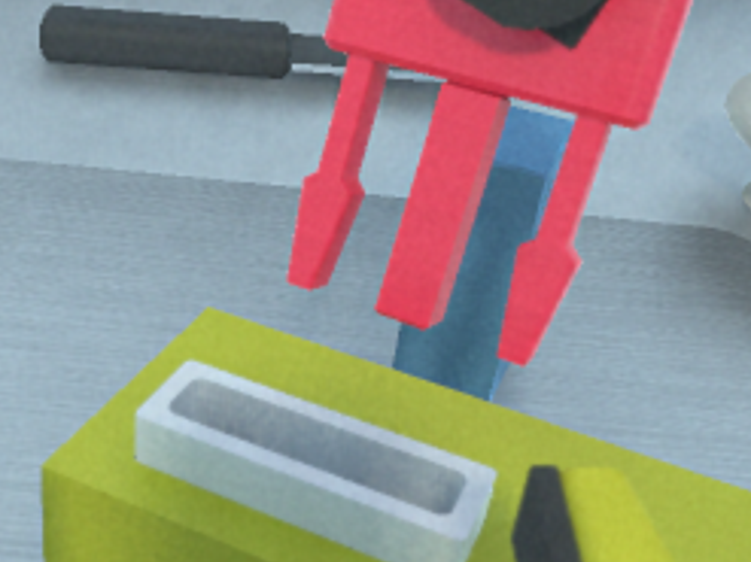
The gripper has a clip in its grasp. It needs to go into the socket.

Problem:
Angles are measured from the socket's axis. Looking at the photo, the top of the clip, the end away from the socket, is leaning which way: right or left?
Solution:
right

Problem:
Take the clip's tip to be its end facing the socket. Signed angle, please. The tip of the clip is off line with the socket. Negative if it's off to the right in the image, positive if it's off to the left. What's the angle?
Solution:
7°

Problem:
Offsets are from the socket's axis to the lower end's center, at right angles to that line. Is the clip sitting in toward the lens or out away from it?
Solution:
out

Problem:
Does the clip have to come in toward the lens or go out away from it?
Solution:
in

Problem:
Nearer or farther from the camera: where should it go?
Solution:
nearer

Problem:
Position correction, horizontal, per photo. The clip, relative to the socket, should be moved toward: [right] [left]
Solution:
Left

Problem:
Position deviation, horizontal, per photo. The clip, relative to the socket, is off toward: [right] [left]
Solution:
Right

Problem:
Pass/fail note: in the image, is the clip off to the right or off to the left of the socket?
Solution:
Off to the right

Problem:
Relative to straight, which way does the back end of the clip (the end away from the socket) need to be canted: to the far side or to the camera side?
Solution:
Camera side

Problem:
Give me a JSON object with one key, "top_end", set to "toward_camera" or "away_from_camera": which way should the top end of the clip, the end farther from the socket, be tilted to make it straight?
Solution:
{"top_end": "toward_camera"}

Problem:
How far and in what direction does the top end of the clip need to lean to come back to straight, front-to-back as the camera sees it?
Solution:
19° toward the camera
